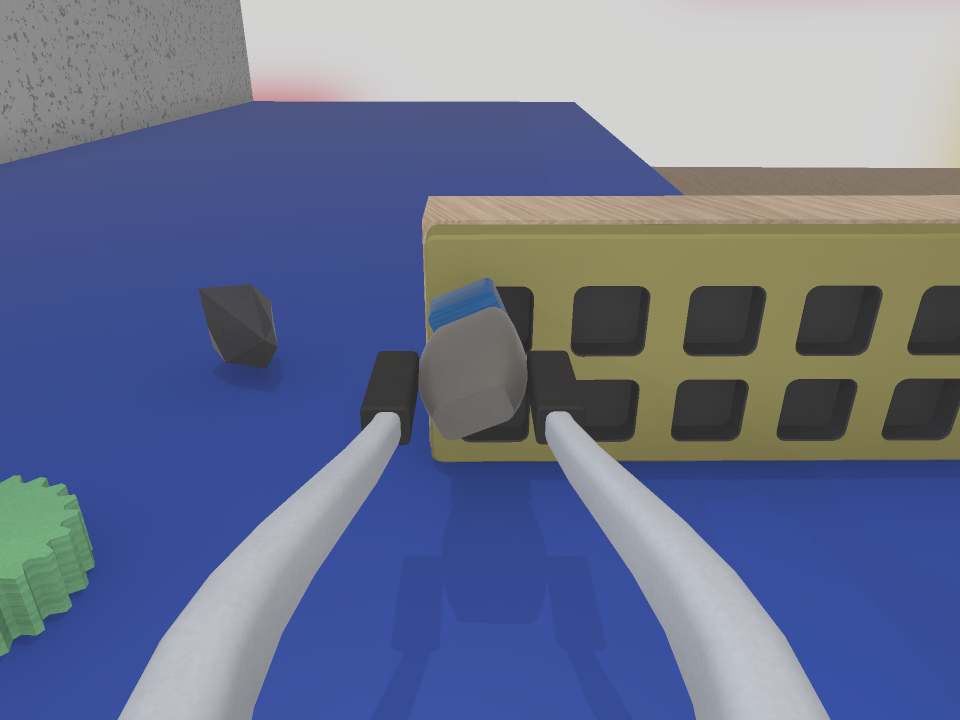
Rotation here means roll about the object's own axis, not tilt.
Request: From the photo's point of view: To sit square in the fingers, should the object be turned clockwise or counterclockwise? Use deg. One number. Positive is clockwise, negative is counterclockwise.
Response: 23.0

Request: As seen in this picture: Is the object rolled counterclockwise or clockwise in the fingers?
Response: Counterclockwise
